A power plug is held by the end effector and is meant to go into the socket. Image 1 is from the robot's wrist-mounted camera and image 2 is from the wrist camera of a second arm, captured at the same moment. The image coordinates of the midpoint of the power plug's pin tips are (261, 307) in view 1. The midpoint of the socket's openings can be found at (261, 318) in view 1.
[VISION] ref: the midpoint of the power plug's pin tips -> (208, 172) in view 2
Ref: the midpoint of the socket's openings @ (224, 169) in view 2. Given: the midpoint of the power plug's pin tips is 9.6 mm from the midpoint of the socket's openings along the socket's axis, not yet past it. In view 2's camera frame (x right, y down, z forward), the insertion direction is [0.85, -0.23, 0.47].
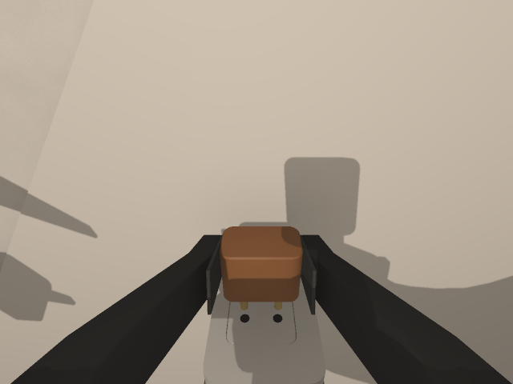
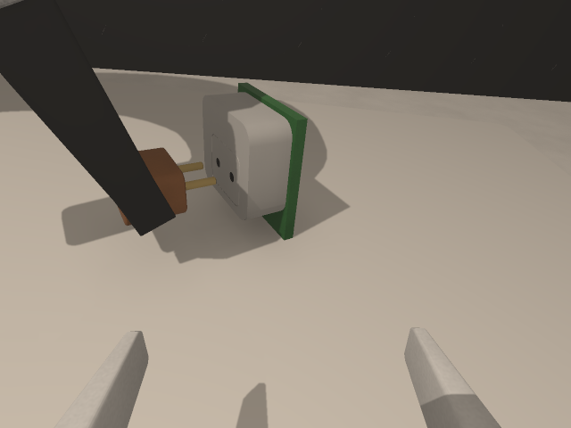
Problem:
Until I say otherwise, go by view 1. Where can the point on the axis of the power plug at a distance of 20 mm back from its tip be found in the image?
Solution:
(261, 282)
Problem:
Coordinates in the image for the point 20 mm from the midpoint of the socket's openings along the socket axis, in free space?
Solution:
(261, 294)
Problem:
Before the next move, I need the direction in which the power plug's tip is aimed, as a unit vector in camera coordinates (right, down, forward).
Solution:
[0.00, 0.87, 0.50]
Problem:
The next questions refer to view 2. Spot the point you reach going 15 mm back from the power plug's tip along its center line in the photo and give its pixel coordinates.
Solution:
(182, 177)
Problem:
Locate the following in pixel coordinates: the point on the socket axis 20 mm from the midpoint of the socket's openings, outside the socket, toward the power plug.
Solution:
(190, 176)
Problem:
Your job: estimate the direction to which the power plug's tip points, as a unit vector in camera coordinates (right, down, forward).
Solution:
[0.85, -0.23, 0.47]
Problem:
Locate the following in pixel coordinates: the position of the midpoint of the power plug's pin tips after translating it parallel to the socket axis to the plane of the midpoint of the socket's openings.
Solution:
(224, 169)
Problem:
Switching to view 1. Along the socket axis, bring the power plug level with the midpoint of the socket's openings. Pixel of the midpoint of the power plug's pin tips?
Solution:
(261, 318)
